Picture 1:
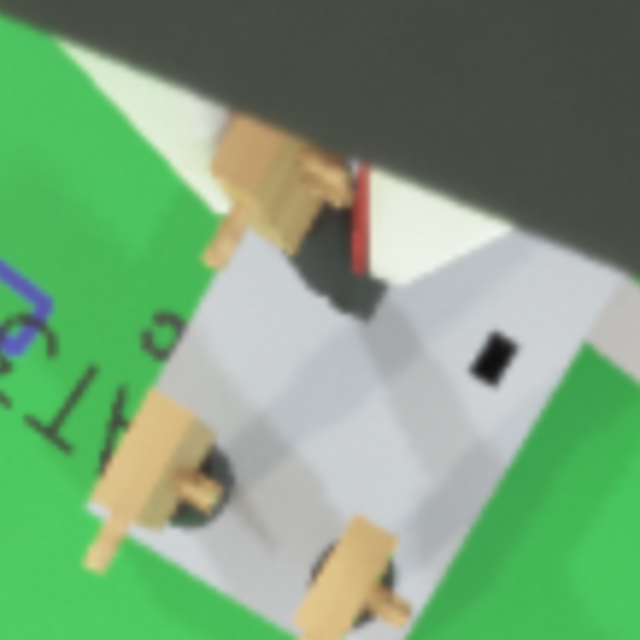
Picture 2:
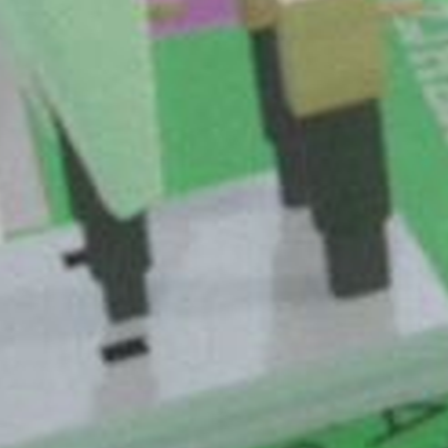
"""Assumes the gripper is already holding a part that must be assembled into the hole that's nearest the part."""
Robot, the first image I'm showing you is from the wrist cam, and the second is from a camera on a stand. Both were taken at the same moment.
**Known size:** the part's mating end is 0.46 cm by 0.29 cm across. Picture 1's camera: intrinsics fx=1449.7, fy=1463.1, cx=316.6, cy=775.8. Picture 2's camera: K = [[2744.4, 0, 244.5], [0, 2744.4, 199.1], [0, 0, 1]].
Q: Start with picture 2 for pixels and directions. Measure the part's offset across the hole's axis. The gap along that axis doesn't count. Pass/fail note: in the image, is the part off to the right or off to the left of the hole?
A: Off to the right

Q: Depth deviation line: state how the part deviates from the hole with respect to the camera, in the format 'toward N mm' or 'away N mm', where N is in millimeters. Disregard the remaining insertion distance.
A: away 4.9 mm

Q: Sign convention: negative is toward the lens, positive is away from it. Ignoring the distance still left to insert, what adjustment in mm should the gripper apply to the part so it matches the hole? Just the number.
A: -4.9

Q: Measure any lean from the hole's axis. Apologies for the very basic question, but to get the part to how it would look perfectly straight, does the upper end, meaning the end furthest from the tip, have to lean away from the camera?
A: Yes
